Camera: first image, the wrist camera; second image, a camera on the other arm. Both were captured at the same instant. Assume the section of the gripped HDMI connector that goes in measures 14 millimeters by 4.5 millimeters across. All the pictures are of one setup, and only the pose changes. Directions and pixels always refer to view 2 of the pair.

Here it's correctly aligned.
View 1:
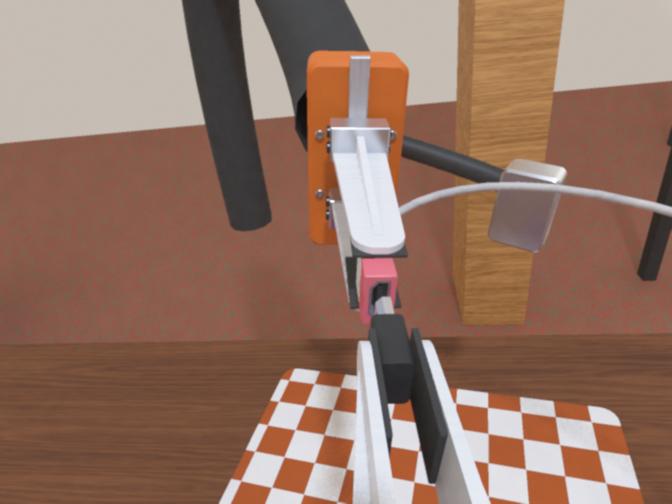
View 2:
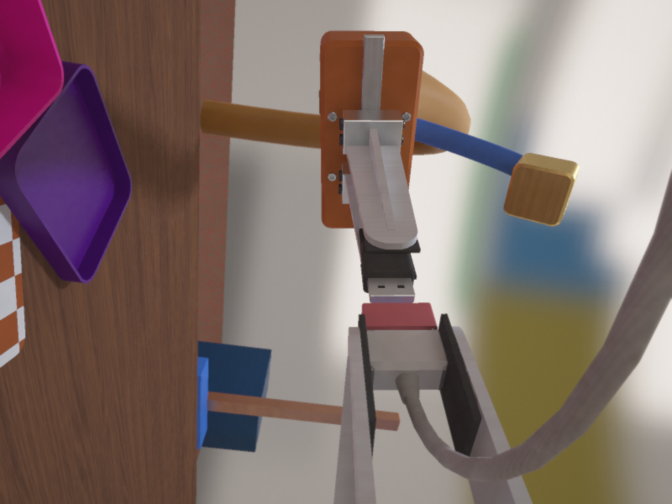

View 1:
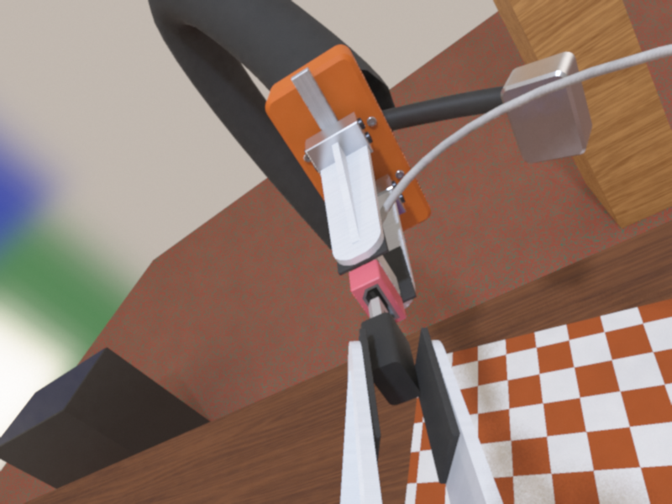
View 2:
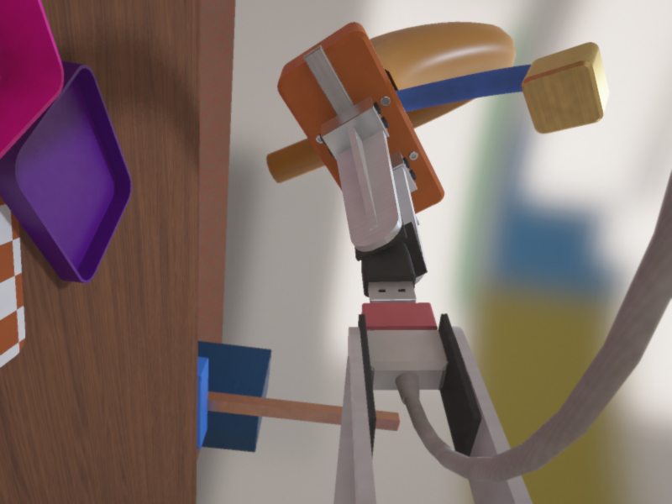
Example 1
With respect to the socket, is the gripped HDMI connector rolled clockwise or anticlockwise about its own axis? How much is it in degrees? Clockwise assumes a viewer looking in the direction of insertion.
clockwise, 1.1°

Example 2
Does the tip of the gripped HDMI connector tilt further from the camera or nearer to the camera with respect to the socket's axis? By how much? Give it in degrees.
0.0°

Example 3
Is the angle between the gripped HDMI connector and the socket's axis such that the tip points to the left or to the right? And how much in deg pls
0.0°

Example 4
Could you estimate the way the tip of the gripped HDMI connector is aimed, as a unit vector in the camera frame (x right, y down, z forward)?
[0.02, 0.57, -0.82]

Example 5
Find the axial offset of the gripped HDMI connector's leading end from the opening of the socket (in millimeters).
4.4 mm

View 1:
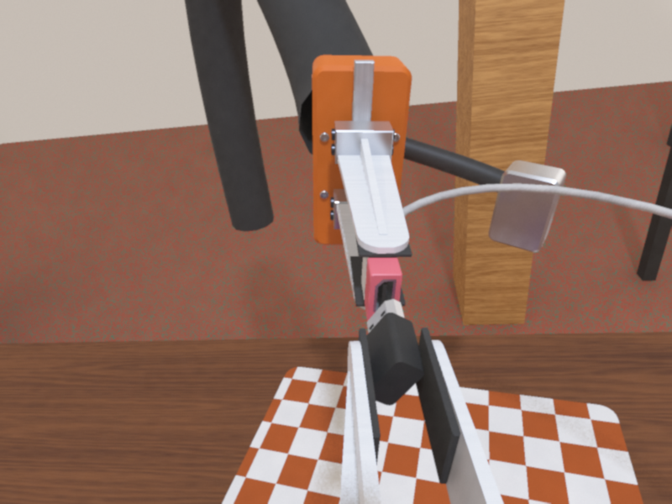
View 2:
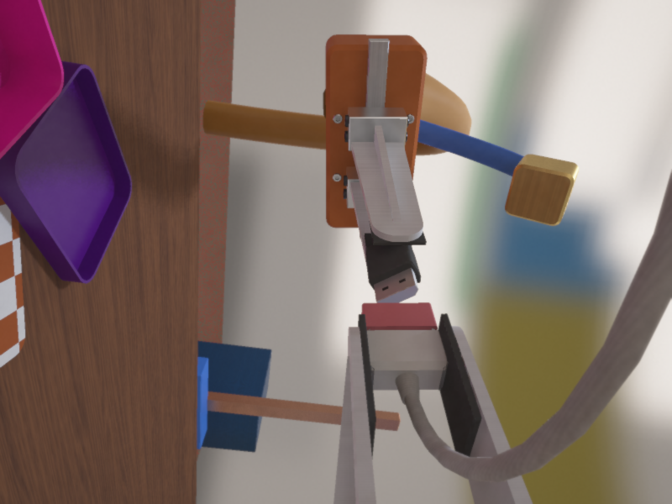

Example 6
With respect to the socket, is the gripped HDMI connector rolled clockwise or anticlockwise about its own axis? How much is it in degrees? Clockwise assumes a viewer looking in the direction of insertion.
clockwise, 31.1°

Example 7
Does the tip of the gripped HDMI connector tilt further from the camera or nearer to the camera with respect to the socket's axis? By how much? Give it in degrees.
0.0°

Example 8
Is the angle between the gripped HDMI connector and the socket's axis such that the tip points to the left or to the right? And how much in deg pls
0.0°

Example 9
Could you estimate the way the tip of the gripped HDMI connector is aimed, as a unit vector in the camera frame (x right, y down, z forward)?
[0.02, 0.57, -0.82]

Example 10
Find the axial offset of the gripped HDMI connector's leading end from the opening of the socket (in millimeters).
11.1 mm

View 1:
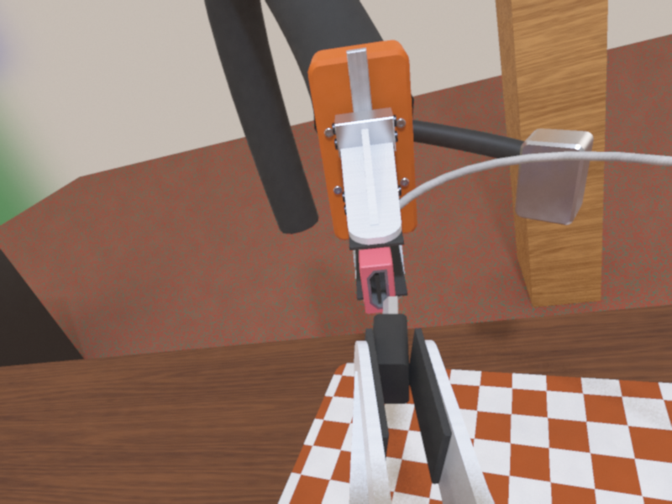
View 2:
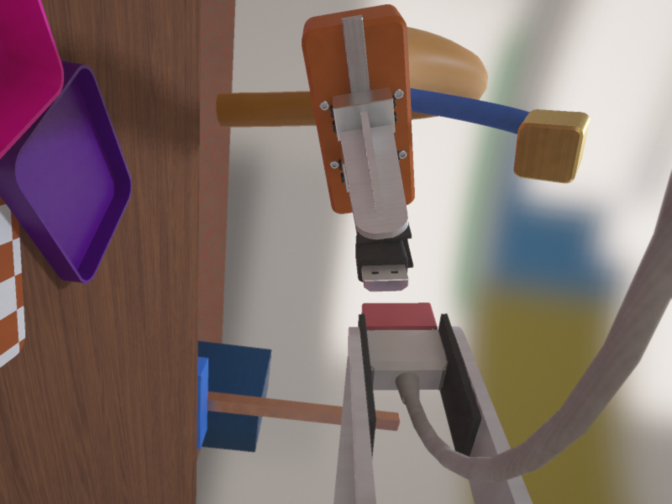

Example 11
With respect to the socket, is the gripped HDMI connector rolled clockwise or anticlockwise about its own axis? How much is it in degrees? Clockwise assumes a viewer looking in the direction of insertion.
clockwise, 1.7°

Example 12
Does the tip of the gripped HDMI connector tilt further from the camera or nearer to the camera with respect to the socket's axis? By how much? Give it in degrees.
nearer, 4.3°

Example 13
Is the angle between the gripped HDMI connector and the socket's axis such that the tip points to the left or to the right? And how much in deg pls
right, 0.9°

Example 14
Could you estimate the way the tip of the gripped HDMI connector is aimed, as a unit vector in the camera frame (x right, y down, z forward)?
[0.02, 0.50, -0.86]

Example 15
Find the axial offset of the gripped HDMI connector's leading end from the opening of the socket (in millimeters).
10.0 mm
